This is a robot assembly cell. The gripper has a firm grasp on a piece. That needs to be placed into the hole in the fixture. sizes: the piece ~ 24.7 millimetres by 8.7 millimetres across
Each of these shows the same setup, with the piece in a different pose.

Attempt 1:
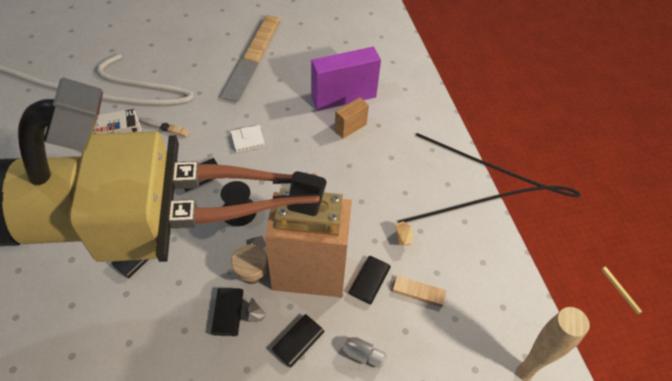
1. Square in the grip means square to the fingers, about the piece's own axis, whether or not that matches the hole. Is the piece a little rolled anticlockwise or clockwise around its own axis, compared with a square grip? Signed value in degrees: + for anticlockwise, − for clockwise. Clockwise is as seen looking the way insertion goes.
-14

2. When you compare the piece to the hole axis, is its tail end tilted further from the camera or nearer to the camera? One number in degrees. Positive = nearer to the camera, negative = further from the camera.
5

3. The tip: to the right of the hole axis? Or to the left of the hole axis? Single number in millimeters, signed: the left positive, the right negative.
6.9

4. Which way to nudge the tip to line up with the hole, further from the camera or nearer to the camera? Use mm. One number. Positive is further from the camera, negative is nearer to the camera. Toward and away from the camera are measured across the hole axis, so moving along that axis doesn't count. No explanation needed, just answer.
14.6

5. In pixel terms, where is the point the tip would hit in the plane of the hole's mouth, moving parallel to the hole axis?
(302, 221)

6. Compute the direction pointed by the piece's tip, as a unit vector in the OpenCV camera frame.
[-0.16, 0.50, 0.85]

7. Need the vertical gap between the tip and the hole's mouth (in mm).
17.8

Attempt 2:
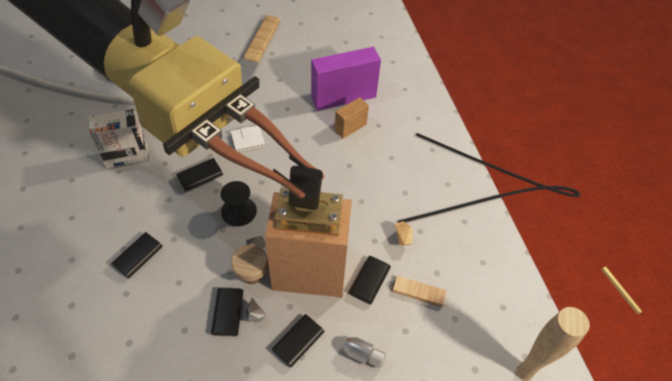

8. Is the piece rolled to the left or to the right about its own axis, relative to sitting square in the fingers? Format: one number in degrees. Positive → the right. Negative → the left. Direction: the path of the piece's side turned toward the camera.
31

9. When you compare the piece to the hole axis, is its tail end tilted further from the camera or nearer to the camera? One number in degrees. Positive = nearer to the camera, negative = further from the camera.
1

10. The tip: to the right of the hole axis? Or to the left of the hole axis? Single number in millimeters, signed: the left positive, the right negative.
6.3

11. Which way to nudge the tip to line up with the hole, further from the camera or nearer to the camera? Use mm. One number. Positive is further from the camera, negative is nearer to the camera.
-1.0

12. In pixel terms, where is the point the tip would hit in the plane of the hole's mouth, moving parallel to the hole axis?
(303, 204)

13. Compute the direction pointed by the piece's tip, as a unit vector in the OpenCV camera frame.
[-0.10, 0.56, 0.82]

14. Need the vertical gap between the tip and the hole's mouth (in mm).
1.0

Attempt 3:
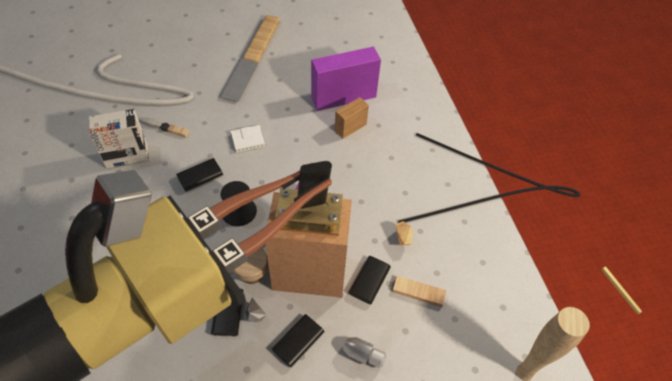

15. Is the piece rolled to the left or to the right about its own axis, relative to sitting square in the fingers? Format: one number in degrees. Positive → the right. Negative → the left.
-19

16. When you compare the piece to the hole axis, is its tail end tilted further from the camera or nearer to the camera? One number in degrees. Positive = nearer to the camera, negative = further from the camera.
-4

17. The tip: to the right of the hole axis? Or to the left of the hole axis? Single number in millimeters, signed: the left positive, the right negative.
-0.1

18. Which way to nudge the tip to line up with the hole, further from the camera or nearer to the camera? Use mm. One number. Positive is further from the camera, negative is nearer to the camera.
-2.0

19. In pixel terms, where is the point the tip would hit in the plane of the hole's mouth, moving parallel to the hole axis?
(311, 203)

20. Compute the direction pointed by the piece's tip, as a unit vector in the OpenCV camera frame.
[-0.11, 0.62, 0.77]

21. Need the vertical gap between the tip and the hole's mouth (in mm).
1.4

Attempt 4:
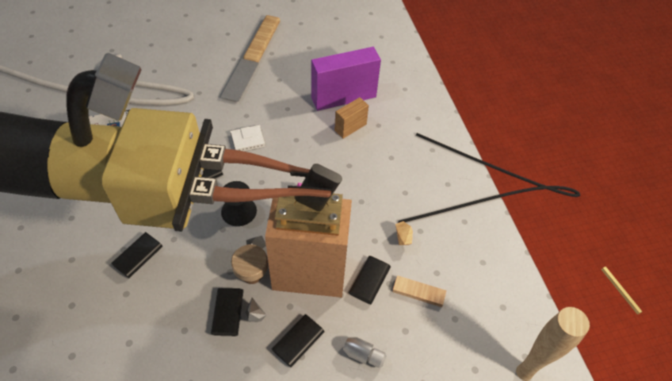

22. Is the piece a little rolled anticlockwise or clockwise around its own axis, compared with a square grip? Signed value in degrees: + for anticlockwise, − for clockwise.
-11

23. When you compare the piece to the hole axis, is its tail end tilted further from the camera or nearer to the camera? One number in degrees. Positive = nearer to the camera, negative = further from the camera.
2

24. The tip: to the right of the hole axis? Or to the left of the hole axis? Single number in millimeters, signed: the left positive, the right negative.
2.1

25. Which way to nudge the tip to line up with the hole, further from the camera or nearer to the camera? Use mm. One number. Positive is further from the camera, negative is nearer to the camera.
-0.2

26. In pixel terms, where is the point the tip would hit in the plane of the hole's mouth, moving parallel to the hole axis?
(308, 205)

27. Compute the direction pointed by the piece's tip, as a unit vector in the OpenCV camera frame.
[-0.35, 0.51, 0.78]

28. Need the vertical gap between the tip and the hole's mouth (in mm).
4.0

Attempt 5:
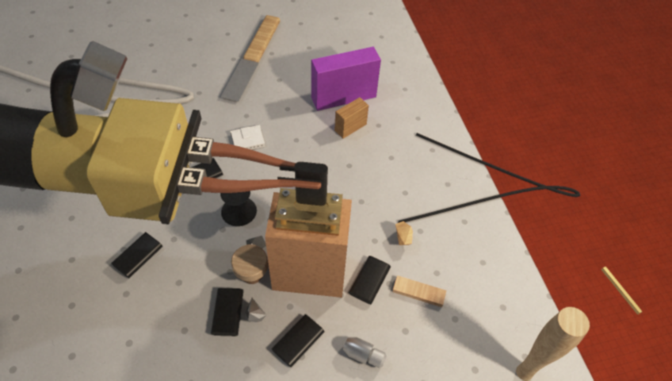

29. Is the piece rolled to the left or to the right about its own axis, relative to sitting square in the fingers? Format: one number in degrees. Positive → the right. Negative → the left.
0

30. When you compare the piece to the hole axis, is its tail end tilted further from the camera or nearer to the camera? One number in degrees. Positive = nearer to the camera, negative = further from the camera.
0

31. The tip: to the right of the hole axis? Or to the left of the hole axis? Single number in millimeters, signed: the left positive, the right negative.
0.0

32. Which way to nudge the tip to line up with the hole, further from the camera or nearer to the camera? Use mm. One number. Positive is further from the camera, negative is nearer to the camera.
0.0

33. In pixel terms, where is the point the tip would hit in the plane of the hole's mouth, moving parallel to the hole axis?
(311, 205)

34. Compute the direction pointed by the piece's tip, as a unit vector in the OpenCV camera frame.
[-0.03, 0.57, 0.82]

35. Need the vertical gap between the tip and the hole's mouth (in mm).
7.2

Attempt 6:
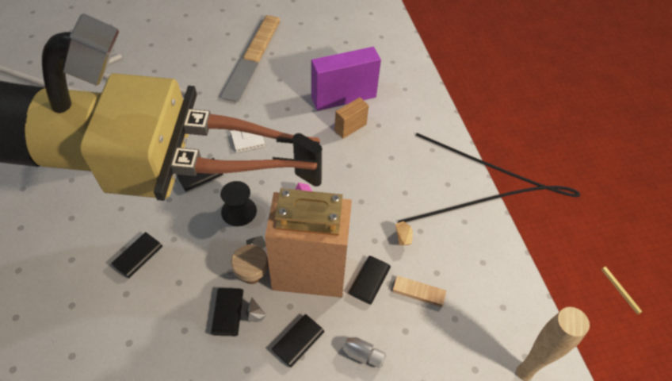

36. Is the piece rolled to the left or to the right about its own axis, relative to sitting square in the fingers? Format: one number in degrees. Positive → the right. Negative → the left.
-30

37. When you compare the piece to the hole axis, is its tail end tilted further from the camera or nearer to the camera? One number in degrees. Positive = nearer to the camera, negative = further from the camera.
2

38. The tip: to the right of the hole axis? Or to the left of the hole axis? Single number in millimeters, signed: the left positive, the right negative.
2.4

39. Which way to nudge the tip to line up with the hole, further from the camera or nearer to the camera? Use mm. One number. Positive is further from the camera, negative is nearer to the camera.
-13.2

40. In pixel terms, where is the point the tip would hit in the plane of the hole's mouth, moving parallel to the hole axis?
(308, 191)

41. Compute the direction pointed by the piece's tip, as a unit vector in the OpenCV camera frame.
[-0.03, 0.54, 0.84]

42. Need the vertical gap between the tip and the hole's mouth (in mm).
20.4

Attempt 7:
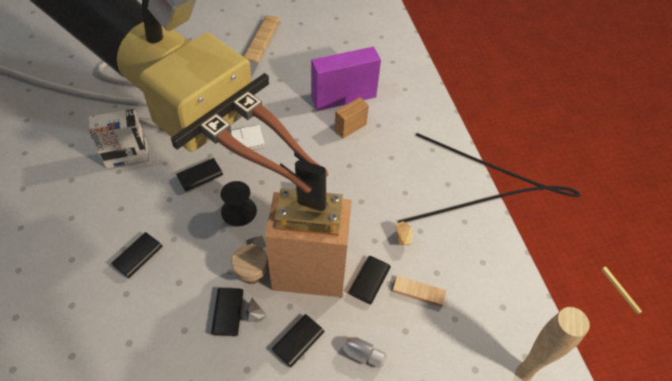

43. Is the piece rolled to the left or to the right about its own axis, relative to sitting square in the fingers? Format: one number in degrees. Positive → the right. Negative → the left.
20

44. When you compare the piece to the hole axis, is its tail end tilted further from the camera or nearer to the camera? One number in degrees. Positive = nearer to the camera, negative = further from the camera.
-5

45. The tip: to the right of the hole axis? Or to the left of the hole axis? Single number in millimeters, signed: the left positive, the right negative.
-0.2

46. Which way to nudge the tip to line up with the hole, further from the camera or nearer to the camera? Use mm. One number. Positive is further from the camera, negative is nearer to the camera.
0.3

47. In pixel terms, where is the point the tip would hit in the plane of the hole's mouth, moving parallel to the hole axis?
(311, 205)

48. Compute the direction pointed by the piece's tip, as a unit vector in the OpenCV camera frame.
[-0.01, 0.64, 0.77]

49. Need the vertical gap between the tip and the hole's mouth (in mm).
2.6

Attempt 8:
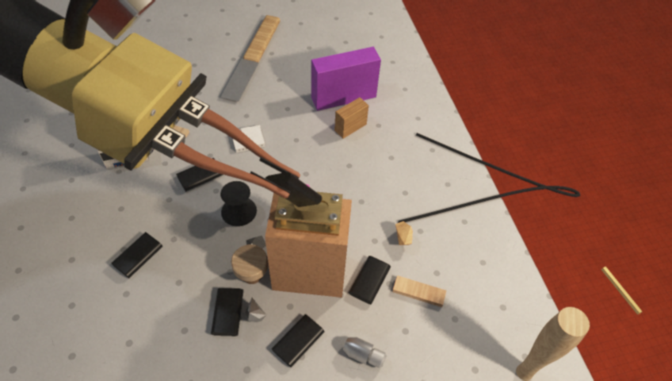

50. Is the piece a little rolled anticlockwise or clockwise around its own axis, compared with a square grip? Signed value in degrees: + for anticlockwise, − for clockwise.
8

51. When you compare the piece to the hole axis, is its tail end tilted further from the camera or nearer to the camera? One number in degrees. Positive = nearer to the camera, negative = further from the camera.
7

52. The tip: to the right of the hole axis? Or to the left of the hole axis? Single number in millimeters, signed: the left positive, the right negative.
1.9

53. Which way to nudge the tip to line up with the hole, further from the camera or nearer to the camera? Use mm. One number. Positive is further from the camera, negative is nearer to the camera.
0.1

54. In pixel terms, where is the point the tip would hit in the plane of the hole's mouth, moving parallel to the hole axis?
(308, 205)

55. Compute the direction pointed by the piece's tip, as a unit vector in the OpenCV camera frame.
[0.50, 0.38, 0.78]

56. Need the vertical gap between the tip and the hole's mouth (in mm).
6.8
